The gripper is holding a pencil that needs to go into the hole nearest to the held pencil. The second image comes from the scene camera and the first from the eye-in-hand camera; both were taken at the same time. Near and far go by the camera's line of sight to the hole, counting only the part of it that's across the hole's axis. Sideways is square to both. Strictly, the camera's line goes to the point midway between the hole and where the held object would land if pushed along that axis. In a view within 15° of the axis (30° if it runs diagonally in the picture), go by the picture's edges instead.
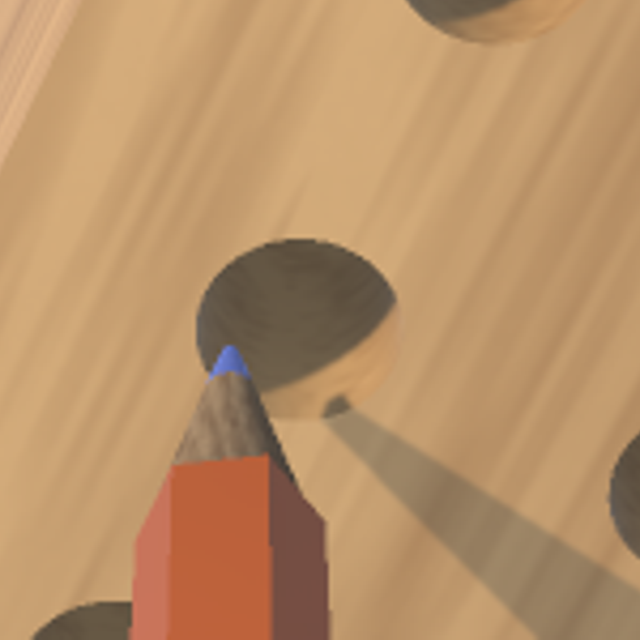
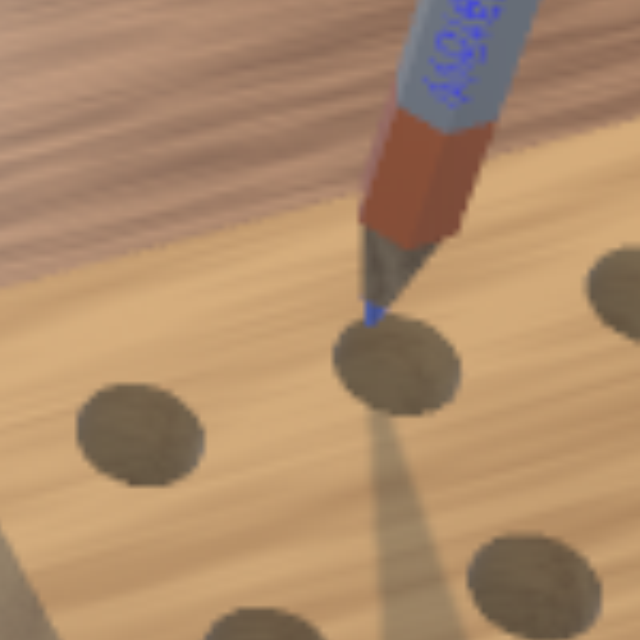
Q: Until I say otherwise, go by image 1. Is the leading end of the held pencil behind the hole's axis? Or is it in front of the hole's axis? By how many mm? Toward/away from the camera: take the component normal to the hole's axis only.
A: 0.1 mm in front

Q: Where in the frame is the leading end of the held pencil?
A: [230, 353]

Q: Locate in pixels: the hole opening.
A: [299, 330]

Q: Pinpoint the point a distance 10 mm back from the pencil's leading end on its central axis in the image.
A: [230, 483]

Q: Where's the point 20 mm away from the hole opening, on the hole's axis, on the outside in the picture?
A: [308, 602]

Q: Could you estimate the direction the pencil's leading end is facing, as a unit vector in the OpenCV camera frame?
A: [0.00, -0.33, 0.94]

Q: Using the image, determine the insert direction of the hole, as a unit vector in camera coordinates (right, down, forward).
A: [0.00, -0.33, 0.94]

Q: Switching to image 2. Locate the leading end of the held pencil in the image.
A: [369, 322]

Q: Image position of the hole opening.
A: [397, 364]

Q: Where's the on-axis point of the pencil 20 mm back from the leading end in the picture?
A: [428, 147]

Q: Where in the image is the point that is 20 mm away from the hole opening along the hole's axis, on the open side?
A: [458, 191]

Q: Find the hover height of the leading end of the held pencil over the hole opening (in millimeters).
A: 2.0

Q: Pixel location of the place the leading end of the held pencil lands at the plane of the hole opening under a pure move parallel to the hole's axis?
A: [364, 339]

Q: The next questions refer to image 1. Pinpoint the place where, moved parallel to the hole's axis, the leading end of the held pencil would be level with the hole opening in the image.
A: [230, 329]
